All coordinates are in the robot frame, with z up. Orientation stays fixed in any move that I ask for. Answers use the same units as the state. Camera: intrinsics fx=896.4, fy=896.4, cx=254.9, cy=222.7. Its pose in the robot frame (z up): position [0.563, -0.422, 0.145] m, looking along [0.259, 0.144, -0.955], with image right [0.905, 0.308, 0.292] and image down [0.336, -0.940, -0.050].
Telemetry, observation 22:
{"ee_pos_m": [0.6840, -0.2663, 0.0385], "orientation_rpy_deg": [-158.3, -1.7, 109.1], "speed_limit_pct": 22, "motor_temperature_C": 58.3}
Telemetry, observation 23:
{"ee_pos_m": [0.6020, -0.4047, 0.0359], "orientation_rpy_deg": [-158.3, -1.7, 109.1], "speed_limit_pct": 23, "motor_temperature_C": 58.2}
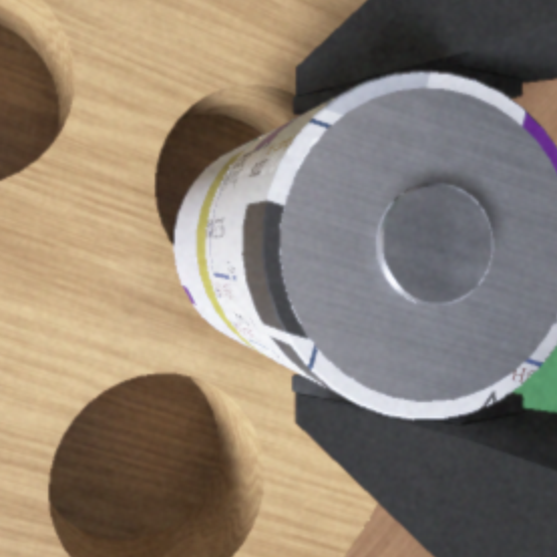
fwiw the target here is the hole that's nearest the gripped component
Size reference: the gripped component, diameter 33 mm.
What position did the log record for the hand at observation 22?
[0.6840, -0.2663, 0.0385]

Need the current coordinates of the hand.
[0.6020, -0.4047, 0.0359]

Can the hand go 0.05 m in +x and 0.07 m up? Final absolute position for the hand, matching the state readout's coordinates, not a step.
[0.6520, -0.4047, 0.1059]
